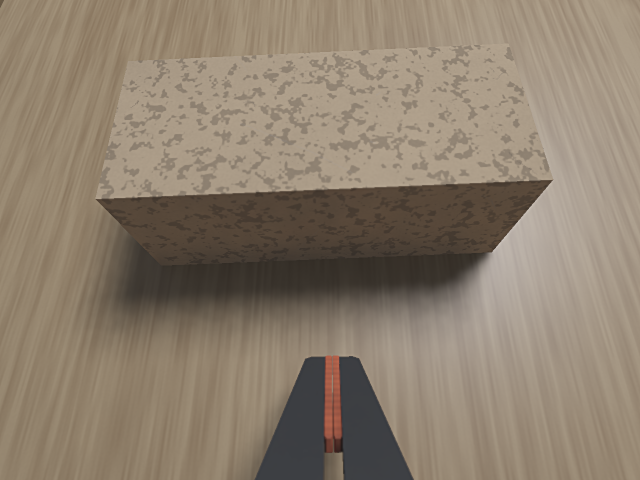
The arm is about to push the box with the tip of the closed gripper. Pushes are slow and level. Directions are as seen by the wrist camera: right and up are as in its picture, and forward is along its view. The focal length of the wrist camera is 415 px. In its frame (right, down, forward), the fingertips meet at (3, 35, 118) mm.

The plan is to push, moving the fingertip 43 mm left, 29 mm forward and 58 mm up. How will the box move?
It slides, and turns clockwise by about 25° (seen from above).

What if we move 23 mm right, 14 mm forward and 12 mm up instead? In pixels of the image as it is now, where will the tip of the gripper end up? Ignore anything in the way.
(403, 309)
